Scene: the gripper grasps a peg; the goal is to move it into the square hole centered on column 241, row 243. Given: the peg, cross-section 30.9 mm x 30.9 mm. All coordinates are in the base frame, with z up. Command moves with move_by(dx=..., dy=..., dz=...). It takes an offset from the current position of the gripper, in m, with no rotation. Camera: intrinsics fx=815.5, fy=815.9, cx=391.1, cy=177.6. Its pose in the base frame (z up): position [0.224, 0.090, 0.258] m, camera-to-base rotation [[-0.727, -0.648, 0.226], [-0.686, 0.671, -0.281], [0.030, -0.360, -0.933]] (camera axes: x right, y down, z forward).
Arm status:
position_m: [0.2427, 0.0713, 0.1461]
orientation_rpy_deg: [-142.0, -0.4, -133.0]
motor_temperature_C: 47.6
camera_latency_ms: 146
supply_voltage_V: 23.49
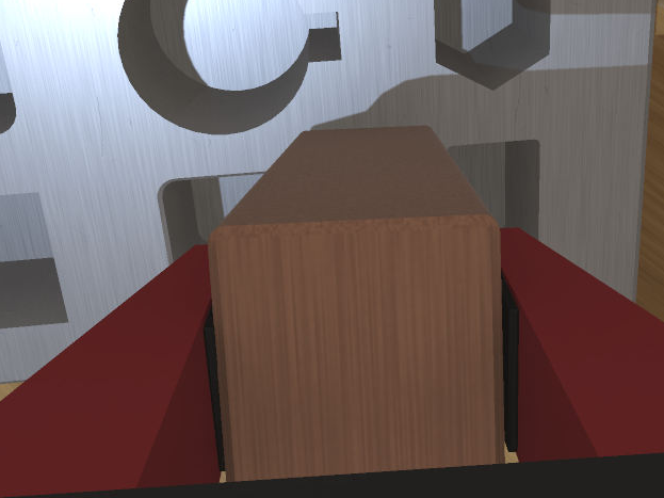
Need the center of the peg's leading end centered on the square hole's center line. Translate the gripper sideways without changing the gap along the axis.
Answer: move_by(dx=0.0125, dy=0.0315, dz=-0.0104)
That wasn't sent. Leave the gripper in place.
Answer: move_by(dx=0.0000, dy=0.0000, dz=0.0000)
